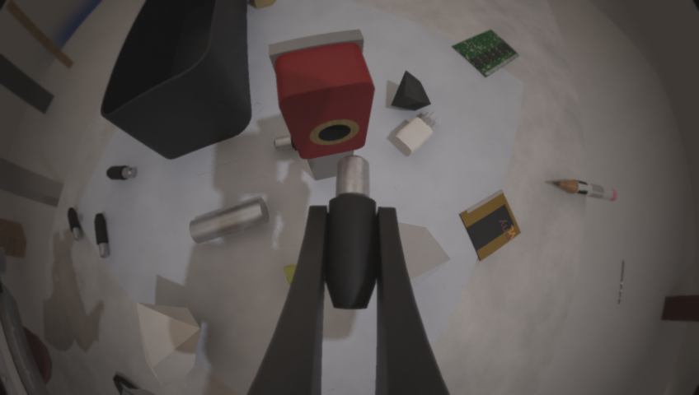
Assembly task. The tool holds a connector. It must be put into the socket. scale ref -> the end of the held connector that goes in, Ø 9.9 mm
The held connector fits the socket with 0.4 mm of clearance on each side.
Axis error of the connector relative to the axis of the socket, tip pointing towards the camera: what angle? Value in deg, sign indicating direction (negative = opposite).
-8.9

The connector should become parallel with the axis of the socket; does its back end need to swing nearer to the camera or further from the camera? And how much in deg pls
Further, 8.9°

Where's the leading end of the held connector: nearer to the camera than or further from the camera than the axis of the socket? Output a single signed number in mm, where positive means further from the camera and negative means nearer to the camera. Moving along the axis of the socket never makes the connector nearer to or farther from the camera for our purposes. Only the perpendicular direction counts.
0.5

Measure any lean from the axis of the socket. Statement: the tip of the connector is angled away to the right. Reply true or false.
true

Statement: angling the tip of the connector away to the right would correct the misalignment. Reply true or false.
false

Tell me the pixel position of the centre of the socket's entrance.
(334, 133)

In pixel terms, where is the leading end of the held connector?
(353, 160)

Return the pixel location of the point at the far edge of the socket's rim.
(336, 140)

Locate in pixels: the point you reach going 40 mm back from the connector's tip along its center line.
(350, 296)

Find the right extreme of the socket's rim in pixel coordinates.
(350, 129)

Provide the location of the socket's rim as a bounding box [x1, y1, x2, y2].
[318, 124, 350, 141]

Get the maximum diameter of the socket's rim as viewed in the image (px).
33 px

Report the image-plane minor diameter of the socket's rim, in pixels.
15 px

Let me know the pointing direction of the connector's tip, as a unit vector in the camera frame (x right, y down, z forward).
[0.02, -0.94, 0.35]

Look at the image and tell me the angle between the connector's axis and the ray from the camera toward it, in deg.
60.9°

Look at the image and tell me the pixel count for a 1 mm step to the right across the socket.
3.1

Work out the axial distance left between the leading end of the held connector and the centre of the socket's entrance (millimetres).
10.6 mm

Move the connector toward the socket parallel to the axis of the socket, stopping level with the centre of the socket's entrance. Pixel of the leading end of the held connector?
(346, 131)
